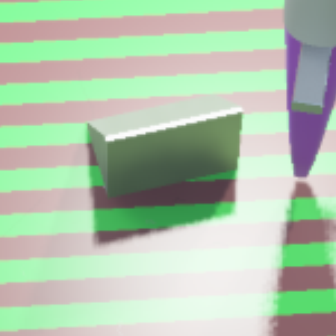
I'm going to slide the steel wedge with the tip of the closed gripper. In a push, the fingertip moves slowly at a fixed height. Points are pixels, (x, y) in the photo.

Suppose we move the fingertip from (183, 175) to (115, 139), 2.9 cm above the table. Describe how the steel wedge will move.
It slides, and turns clockwise by about 25° (seen from above).
